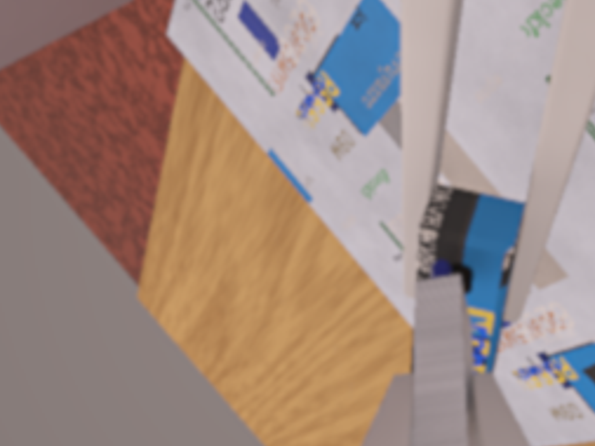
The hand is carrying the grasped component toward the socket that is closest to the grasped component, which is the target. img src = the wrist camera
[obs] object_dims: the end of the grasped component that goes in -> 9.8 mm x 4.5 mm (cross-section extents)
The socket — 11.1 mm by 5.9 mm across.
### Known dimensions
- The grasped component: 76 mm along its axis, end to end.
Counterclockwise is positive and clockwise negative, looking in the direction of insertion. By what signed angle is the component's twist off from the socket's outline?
+16°
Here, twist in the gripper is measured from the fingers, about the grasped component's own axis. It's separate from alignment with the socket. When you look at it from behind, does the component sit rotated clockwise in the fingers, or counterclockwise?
counterclockwise
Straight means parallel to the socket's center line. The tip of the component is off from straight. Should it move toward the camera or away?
toward
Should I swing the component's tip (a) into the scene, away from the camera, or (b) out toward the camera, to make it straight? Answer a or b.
b
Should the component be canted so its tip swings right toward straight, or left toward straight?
Right
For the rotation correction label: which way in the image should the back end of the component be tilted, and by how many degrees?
Left, 13°
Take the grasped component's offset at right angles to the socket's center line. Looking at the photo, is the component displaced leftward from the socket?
Yes
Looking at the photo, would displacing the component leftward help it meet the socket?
No
